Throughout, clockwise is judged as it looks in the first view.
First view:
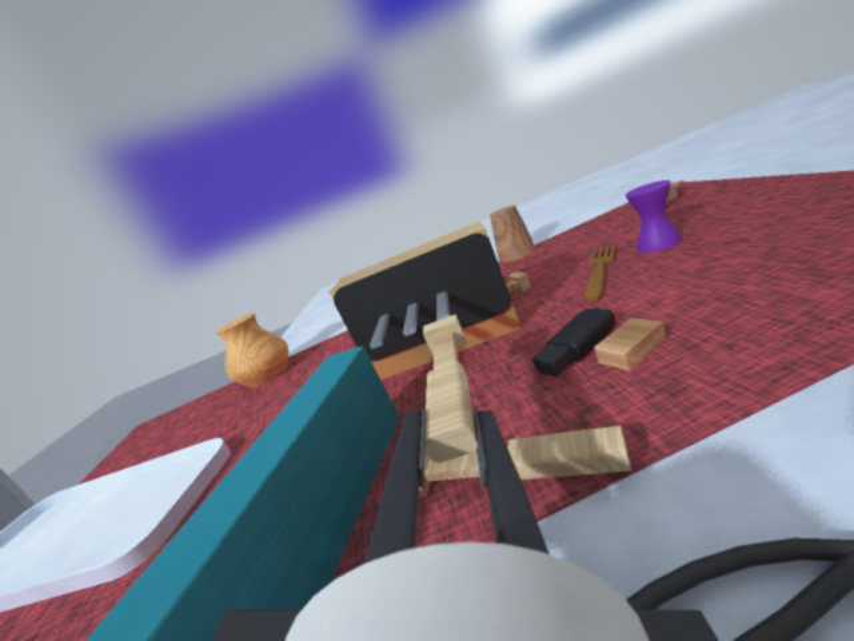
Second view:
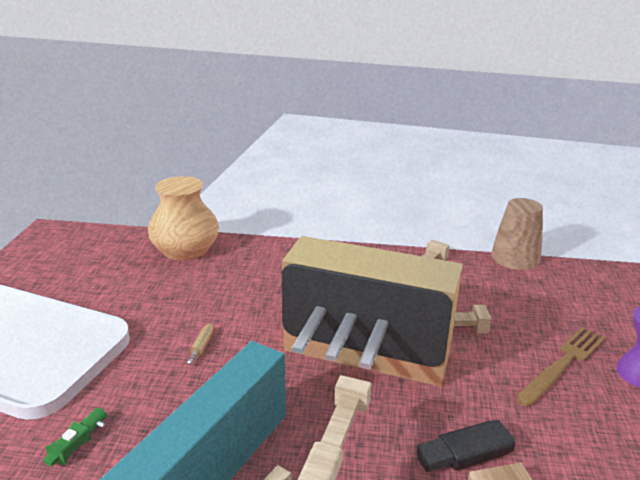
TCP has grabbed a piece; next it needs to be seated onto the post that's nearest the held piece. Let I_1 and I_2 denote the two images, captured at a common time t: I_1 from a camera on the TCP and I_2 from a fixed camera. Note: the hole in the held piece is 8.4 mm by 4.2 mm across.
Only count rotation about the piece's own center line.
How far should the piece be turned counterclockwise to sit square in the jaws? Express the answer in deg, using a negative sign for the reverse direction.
-22.2
